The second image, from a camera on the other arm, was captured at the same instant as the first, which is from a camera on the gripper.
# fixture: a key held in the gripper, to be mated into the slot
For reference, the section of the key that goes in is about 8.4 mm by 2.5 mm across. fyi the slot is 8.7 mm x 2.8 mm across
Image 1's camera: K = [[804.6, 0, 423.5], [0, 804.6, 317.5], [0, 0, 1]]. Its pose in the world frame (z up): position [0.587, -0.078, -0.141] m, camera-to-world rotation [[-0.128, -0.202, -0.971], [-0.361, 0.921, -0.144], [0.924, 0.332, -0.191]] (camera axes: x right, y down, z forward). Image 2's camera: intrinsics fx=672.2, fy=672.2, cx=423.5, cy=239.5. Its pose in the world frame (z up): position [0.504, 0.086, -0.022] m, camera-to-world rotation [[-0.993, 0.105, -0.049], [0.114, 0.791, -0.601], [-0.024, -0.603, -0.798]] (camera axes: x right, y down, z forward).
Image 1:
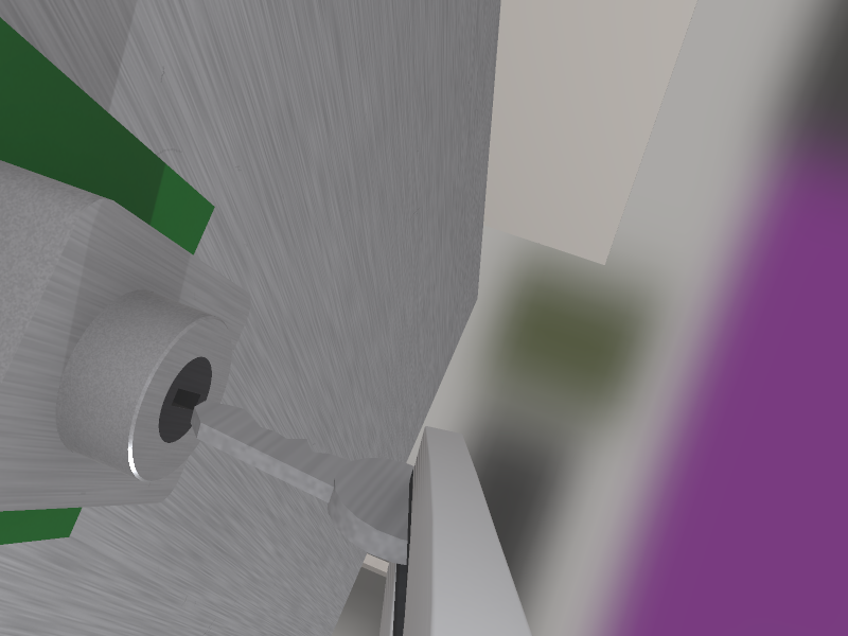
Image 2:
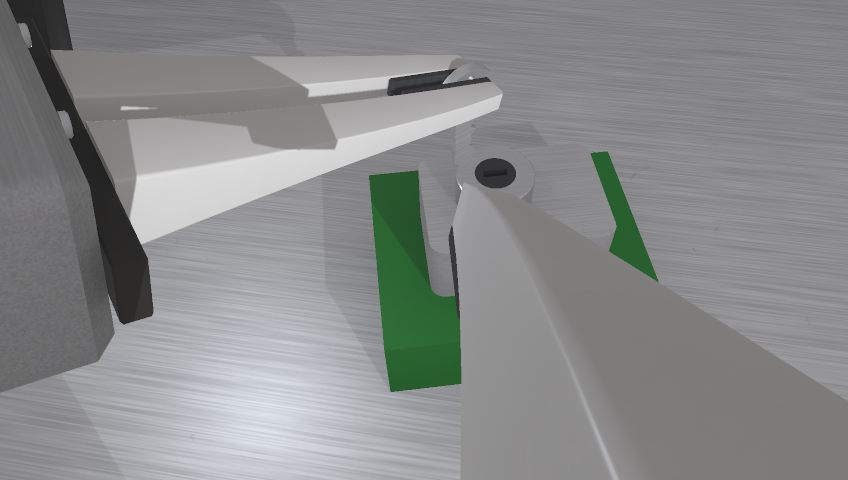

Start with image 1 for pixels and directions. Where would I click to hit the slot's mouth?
x=186, y=399
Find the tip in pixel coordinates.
x=197, y=411
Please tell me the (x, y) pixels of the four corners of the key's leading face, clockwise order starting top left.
x=194, y=406, x=204, y=401, x=200, y=416, x=190, y=422
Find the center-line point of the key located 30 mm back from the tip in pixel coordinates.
x=385, y=502
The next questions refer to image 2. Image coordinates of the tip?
x=463, y=162
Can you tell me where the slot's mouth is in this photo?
x=495, y=173
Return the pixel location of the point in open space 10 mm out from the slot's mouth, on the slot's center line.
x=497, y=152
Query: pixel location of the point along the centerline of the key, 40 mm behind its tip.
x=466, y=72
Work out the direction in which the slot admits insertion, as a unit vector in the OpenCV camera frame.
[0.02, 0.60, 0.80]
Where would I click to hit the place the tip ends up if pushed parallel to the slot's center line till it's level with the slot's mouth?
x=462, y=177
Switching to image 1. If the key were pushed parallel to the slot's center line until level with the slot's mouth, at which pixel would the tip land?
x=152, y=393
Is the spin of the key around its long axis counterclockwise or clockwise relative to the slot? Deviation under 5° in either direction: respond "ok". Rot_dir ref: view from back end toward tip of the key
counterclockwise
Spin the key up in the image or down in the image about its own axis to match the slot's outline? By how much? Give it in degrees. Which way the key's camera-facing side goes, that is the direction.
up, 26.2°
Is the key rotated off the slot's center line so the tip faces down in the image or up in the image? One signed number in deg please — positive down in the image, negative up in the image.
-3.3
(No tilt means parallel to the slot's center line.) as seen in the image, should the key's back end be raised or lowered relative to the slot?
it should be raised.
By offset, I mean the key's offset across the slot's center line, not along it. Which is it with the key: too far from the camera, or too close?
Too close to the camera, 11.6 mm.
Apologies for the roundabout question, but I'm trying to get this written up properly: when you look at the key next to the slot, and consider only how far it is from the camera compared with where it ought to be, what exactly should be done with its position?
Move it farther from the camera
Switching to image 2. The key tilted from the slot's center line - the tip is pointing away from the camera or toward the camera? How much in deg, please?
away, 3.3°
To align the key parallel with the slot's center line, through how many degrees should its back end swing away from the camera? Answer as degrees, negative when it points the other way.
3.3
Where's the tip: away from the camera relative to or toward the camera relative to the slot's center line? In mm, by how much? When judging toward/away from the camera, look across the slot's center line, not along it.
toward, 2.6 mm
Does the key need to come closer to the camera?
No.
